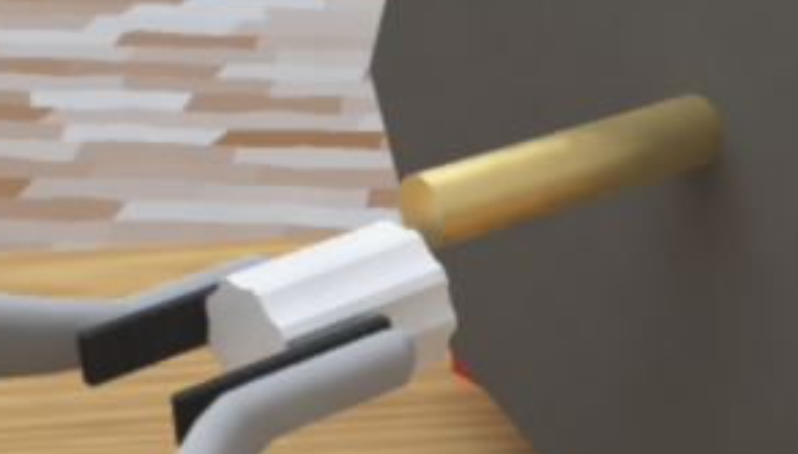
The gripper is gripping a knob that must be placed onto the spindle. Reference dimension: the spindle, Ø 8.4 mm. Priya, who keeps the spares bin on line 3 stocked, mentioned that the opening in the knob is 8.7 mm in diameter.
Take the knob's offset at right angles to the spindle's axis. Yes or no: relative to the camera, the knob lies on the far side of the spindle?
Yes
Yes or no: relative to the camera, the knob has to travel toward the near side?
Yes
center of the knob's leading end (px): (411, 291)
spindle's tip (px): (420, 212)
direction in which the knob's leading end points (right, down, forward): [0.74, -0.33, 0.59]
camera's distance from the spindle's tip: 25.3 cm
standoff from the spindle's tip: 0.0017 m
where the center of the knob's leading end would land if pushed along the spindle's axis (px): (423, 287)
